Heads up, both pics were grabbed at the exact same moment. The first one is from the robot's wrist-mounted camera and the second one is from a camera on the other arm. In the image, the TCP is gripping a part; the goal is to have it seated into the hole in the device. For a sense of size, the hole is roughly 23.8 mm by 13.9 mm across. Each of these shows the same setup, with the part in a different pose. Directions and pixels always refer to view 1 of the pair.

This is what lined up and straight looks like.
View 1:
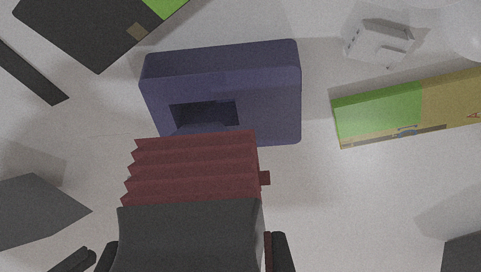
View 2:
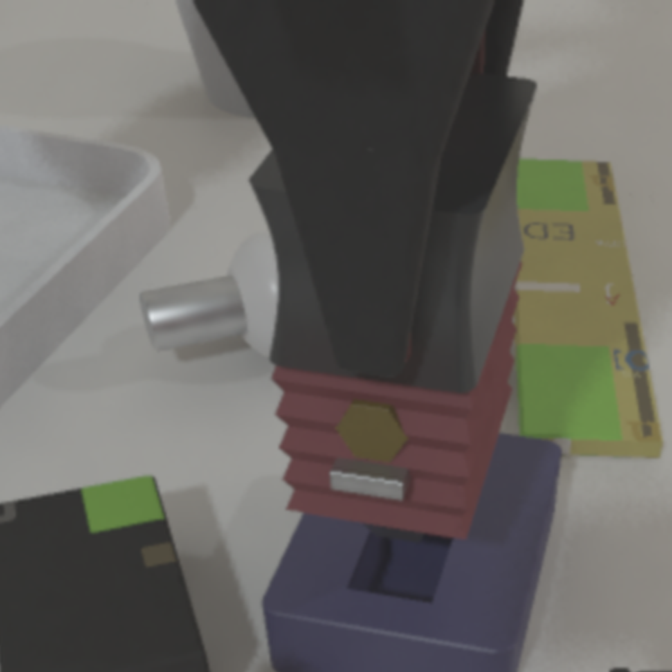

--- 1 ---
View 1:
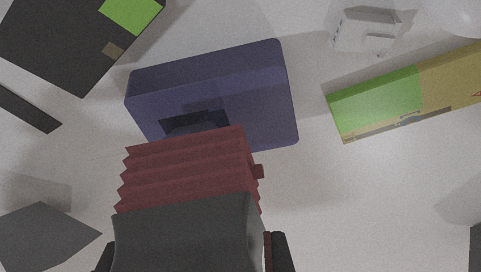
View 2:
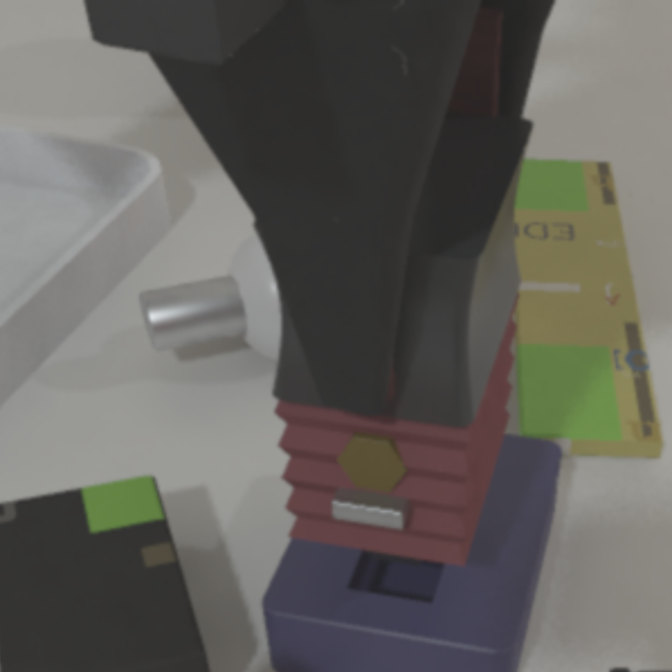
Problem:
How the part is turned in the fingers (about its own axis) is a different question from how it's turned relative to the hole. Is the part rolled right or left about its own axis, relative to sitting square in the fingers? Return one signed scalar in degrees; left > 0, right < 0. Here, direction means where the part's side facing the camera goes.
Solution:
6
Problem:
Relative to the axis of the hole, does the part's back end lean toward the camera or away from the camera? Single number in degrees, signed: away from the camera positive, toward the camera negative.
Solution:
0

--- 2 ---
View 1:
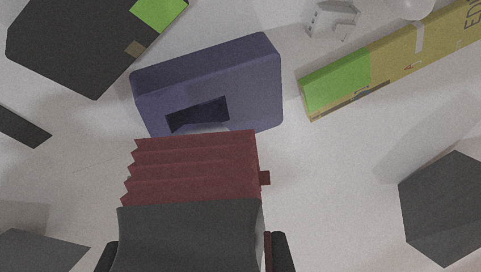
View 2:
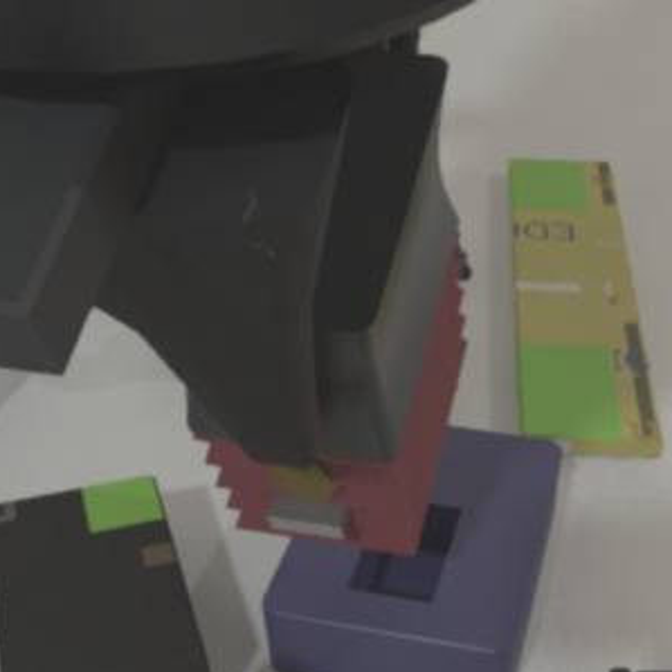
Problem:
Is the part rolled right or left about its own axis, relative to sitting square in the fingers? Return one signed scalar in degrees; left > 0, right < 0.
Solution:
0
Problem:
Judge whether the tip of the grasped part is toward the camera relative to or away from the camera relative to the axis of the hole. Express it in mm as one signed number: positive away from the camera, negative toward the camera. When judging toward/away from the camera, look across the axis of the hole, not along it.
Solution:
-6.2
